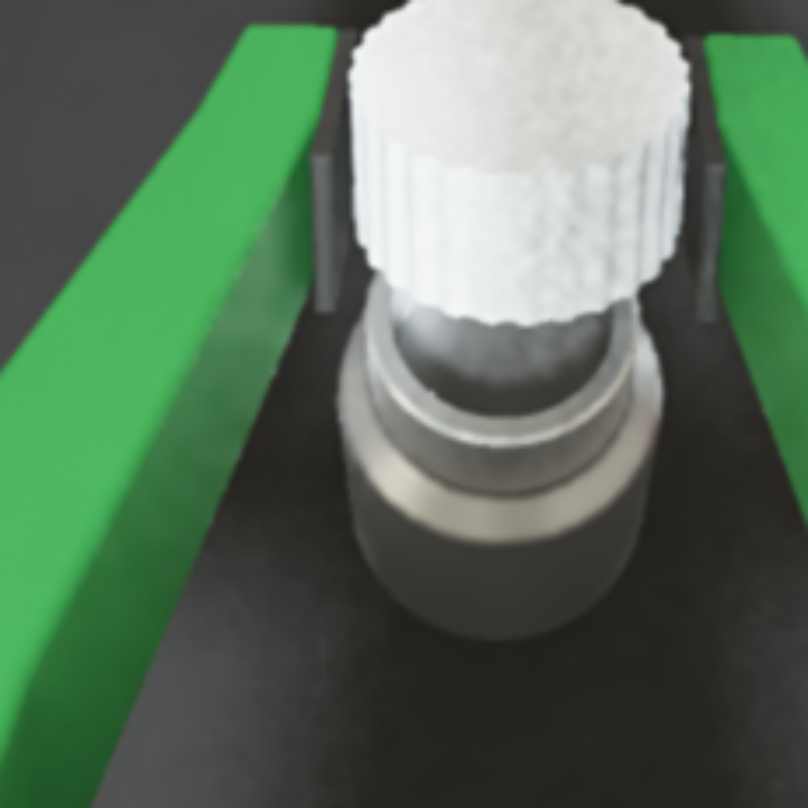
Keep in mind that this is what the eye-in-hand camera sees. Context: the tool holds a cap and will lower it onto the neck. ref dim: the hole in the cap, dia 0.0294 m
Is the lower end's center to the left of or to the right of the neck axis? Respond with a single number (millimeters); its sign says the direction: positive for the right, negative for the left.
1
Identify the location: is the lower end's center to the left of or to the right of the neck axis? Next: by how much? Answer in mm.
1 mm right
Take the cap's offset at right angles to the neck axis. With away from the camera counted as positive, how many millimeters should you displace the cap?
-8 mm
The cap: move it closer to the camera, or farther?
Closer
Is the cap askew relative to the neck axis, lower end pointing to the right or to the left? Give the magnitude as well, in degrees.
1 deg right
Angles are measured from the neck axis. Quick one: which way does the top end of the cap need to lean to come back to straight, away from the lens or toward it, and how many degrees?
Toward the lens, 20°
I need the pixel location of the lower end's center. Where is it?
(517, 211)
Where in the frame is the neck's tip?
(502, 311)
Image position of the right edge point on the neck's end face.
(633, 316)
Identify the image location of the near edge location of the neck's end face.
(497, 437)
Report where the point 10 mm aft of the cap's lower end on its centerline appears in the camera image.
(518, 133)
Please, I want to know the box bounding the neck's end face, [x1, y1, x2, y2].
[371, 197, 633, 437]
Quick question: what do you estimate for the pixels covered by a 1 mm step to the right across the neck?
9.5
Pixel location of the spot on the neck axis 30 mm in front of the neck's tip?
(507, 155)
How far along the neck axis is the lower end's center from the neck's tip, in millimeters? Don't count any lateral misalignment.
8 mm
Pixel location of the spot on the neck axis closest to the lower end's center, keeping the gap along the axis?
(503, 275)
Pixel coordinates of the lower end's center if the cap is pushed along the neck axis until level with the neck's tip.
(515, 247)
